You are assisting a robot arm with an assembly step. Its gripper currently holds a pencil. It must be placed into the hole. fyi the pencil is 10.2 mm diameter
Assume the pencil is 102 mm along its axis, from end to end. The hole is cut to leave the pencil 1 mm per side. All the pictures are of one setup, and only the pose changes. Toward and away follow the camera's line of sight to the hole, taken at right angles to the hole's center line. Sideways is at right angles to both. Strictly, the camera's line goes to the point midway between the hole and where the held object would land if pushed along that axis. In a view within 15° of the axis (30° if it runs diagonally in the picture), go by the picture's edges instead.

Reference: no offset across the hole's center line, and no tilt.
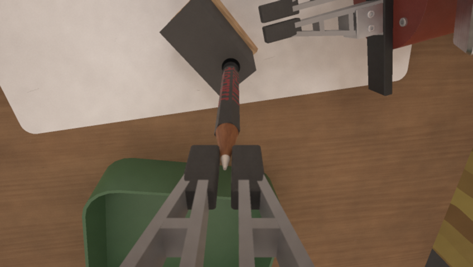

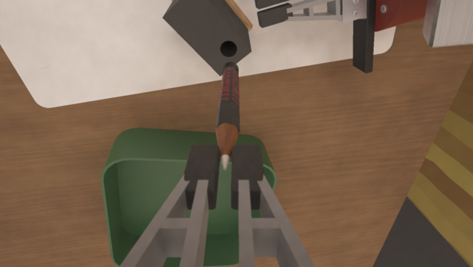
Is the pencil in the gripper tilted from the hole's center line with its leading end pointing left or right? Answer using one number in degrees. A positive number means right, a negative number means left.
+1
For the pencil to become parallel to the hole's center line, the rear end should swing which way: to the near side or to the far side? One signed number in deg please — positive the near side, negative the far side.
-9
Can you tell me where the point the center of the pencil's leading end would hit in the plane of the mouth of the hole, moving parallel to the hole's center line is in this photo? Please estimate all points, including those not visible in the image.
(230, 51)

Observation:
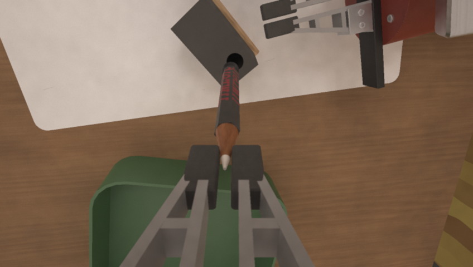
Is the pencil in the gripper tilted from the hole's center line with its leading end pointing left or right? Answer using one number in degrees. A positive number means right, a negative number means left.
0
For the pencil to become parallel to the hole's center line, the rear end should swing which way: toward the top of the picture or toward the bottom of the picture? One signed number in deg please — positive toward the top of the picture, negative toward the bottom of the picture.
+5
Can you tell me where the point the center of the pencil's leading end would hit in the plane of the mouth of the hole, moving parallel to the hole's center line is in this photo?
(231, 62)

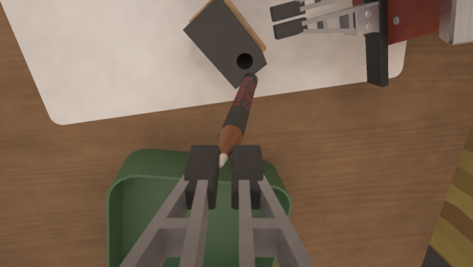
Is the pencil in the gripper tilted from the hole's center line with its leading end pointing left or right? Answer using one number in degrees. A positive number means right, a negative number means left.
+8
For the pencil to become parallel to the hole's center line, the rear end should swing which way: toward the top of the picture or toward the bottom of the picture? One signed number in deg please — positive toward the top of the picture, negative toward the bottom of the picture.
-3
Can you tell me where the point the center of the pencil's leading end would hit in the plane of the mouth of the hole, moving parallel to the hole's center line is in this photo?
(248, 67)

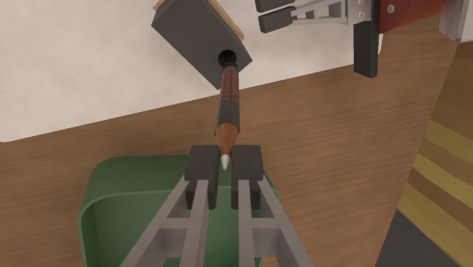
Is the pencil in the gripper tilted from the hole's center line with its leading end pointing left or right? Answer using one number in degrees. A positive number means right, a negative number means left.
+7
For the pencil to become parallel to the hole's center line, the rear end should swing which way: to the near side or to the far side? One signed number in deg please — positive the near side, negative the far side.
-8
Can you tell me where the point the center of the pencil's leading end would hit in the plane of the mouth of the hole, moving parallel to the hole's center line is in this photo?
(229, 66)

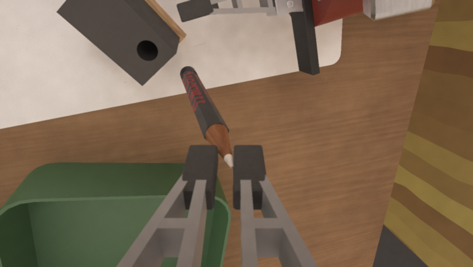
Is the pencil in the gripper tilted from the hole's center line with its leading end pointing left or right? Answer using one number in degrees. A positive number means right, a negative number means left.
-8
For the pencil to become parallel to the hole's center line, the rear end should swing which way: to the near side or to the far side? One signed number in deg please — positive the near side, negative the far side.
-4
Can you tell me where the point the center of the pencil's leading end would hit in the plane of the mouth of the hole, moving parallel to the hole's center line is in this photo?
(187, 73)
